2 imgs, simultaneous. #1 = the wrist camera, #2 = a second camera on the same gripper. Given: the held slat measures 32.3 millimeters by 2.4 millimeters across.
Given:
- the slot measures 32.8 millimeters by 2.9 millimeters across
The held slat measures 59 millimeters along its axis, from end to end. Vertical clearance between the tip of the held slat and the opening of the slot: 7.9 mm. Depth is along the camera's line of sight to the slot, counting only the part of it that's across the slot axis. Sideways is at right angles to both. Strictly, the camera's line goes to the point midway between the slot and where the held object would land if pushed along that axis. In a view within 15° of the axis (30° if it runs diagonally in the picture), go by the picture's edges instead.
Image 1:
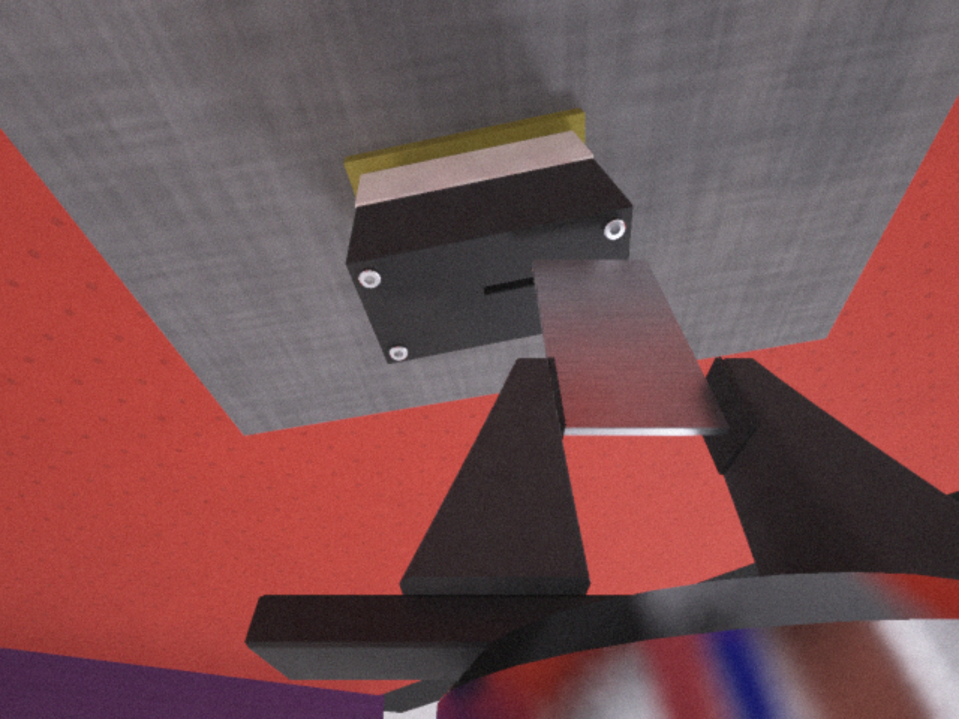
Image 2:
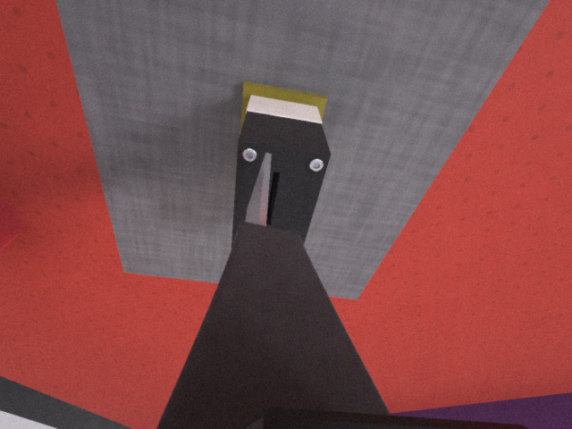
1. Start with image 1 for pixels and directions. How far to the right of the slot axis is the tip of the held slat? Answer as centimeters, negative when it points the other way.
1.6
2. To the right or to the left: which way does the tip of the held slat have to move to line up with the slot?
left
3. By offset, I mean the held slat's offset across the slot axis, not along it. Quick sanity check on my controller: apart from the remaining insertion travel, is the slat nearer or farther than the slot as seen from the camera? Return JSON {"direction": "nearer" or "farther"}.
{"direction": "nearer"}
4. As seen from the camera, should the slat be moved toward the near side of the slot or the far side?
far
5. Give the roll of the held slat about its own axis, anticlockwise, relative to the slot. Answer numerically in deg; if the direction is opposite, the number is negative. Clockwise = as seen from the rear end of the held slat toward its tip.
-9
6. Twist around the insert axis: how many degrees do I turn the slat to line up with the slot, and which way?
9°, counterclockwise
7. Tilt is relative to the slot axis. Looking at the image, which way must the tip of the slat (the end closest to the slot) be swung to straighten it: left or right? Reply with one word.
left
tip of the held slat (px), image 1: x=589, y=263
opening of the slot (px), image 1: x=535, y=280
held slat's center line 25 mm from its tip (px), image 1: x=606, y=318
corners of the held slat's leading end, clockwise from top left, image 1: x=532, y=259, x=646, y=259, x=644, y=267, x=532, y=267
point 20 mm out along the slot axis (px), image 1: x=550, y=320
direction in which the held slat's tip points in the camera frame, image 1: [0.00, -0.70, 0.72]
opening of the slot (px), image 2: x=271, y=200
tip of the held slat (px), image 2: x=258, y=182
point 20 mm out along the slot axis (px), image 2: x=270, y=227
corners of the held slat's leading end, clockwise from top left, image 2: x=265, y=152, x=271, y=153, x=252, y=208, x=247, y=207
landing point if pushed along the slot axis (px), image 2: x=259, y=173
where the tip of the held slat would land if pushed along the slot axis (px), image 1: x=581, y=249
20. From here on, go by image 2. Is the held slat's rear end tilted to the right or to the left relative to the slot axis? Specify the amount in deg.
0°
